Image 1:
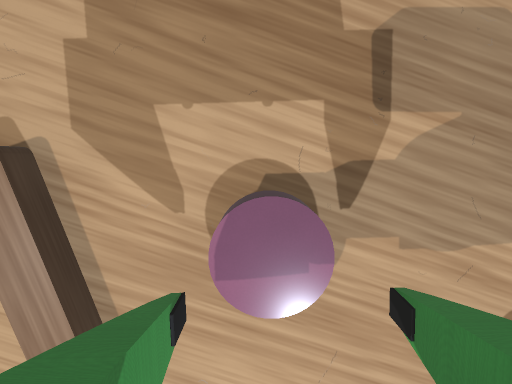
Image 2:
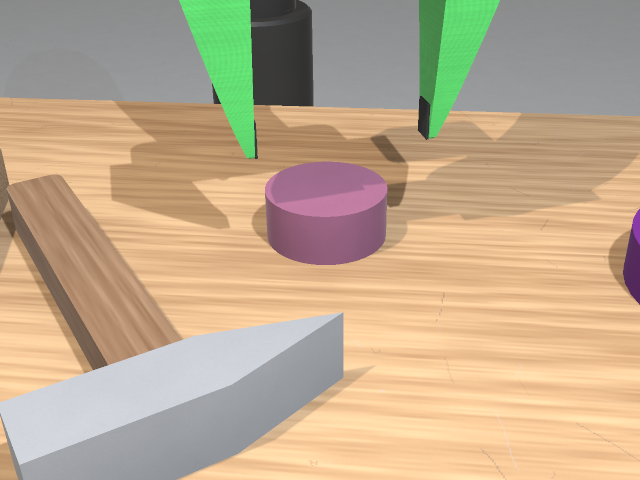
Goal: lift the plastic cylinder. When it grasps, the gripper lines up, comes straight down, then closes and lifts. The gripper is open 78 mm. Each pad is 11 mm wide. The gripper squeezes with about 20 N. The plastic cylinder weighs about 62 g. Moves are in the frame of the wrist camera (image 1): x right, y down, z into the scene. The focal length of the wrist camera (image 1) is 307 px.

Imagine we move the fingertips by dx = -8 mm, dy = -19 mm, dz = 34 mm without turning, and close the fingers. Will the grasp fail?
No.

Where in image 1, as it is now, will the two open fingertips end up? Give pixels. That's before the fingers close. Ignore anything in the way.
(185, 241) and (343, 237)

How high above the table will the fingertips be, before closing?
16 mm

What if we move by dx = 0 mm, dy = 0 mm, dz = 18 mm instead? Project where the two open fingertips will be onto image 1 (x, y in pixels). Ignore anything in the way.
(195, 290) and (371, 286)
